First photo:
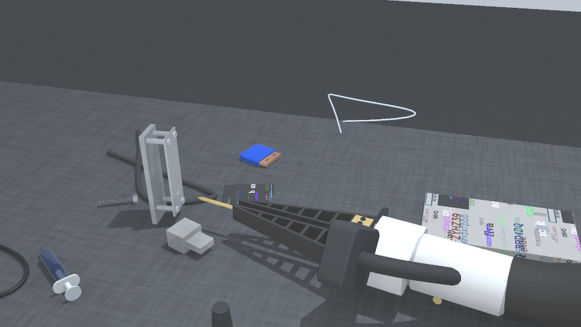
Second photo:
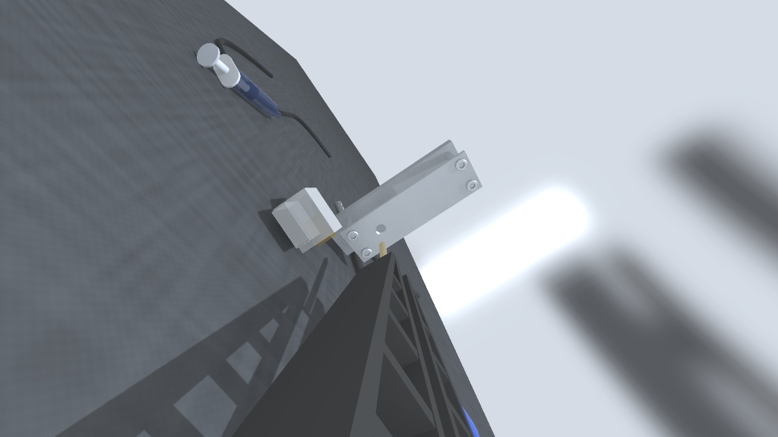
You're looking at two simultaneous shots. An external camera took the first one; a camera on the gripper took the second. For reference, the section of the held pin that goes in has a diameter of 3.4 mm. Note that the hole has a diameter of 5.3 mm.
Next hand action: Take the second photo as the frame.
Tilt the held pin's tail end 4.1 degrees right and 15.1 degrees farther from the camera, pivoting on its leading end. Shift the held pin 2 mm right and 6 mm farther from the camera. Then slide it straight in.
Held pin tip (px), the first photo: (197, 197)
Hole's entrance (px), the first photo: (177, 191)
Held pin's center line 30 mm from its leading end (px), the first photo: (224, 204)
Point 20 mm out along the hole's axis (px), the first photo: (196, 193)
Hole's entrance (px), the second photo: (381, 229)
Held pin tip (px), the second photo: (382, 242)
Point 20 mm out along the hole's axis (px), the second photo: (387, 246)
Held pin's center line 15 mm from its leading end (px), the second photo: (383, 251)
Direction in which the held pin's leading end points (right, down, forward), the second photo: [-0.02, -0.23, 0.97]
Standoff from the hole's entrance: 23 mm
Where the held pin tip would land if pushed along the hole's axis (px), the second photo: (375, 222)
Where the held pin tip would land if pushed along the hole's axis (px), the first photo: (175, 195)
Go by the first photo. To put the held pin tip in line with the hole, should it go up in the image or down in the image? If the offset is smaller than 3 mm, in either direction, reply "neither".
Up
